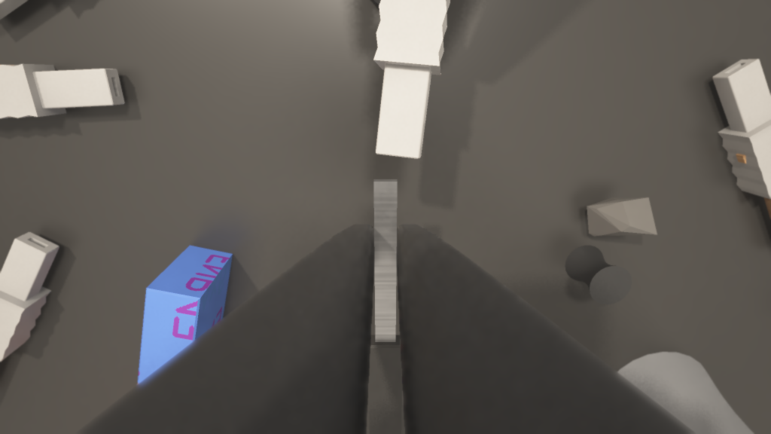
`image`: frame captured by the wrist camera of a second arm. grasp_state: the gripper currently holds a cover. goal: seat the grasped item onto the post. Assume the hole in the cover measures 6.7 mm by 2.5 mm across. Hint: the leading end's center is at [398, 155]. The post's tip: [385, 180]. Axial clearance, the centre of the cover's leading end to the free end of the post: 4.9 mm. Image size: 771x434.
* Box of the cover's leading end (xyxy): [375, 153, 420, 159]
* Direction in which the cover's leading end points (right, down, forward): [-0.11, 0.98, 0.18]
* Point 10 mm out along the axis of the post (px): [385, 143]
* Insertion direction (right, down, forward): [0.00, 0.94, 0.34]
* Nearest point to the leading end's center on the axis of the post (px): [385, 162]
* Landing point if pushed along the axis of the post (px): [398, 172]
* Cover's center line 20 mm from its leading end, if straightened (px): [399, 82]

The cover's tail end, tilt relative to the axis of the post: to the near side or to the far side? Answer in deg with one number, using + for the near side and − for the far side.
-10

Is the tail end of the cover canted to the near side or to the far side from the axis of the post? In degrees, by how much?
10° to the far side

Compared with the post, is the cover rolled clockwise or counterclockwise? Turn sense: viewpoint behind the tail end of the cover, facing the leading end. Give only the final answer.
Clockwise

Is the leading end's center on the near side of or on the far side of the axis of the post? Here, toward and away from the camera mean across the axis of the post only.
Far side

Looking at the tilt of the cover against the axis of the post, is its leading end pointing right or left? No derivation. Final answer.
Left

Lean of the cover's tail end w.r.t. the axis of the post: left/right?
Right

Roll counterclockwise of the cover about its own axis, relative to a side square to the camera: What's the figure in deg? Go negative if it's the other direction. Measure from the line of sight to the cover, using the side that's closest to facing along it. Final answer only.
-7
